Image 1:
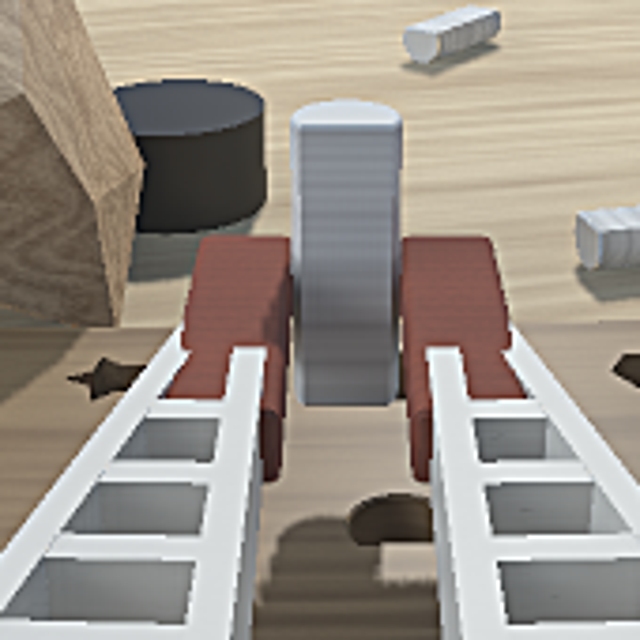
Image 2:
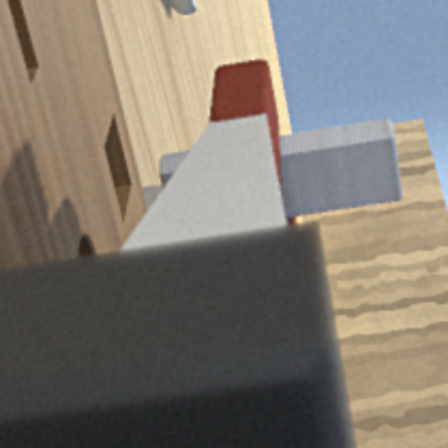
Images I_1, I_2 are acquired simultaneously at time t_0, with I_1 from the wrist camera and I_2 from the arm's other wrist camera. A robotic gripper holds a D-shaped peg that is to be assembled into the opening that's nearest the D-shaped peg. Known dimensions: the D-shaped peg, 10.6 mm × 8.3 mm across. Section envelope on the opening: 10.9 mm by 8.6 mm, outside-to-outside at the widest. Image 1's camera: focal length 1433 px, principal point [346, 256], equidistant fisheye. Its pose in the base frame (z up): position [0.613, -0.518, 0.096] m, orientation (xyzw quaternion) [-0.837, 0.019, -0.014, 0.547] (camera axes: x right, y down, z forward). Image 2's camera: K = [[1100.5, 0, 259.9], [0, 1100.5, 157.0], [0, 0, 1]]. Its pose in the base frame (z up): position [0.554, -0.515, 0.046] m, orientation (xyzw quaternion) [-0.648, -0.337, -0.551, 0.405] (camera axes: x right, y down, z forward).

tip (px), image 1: [346, 393]
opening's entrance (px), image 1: [402, 524]
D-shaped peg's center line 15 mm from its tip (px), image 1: [346, 259]
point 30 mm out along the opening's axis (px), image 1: [408, 251]
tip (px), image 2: [167, 194]
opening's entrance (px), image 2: [91, 278]
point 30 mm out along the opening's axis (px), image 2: [328, 242]
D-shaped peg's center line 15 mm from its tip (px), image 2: [282, 177]
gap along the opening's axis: 10.3 mm
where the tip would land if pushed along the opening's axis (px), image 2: [90, 206]
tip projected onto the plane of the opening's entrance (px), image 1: [346, 477]
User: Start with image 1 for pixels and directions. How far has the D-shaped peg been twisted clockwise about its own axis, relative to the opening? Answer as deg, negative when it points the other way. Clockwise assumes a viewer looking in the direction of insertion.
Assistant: +2
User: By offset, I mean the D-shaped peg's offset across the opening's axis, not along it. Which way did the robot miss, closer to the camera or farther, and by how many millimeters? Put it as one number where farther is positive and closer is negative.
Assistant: +8.7 mm
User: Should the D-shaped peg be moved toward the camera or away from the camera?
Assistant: toward the camera
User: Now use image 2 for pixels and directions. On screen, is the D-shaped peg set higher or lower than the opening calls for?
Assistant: higher
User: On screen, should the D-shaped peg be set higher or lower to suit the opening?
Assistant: lower
